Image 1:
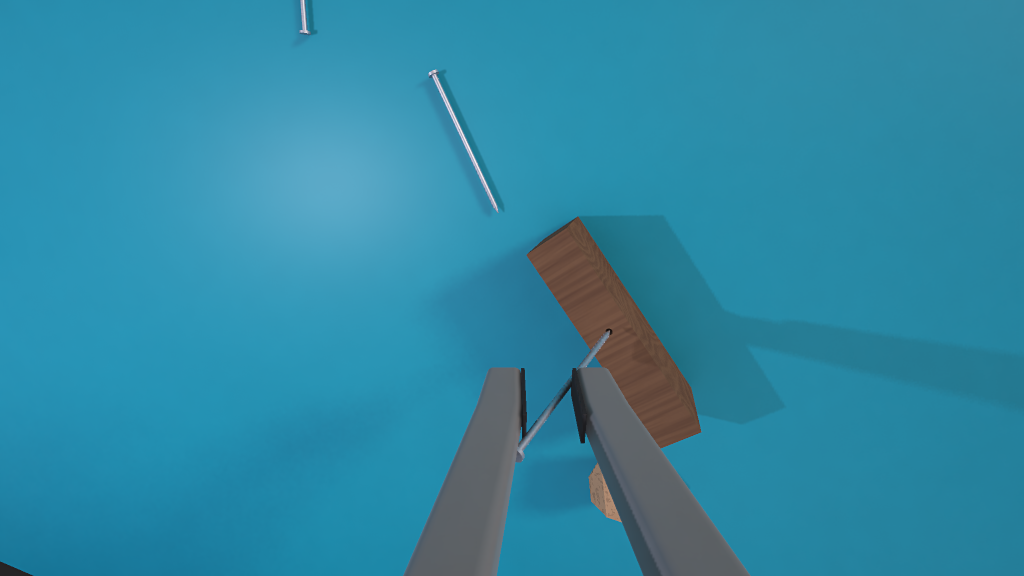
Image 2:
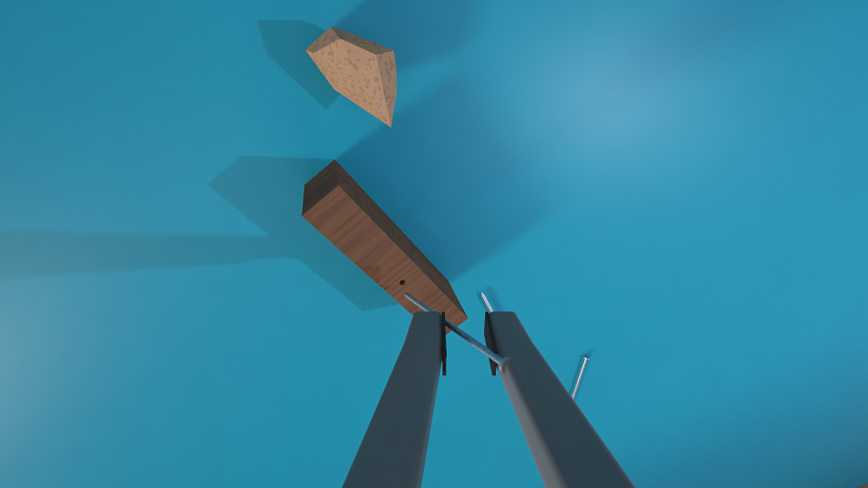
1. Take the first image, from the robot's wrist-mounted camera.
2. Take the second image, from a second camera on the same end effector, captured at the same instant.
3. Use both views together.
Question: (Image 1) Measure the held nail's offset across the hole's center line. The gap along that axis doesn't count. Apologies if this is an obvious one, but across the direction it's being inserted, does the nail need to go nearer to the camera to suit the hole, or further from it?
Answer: further
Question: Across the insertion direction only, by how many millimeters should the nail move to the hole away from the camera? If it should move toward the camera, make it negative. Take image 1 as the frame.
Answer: +2.1 mm
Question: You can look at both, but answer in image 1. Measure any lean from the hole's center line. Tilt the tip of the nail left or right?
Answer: Left
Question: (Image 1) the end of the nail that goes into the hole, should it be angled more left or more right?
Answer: left
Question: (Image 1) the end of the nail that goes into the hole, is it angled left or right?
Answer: right
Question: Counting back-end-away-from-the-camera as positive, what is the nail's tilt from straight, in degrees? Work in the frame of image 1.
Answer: 13 degrees
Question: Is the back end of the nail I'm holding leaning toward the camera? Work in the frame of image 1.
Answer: No.
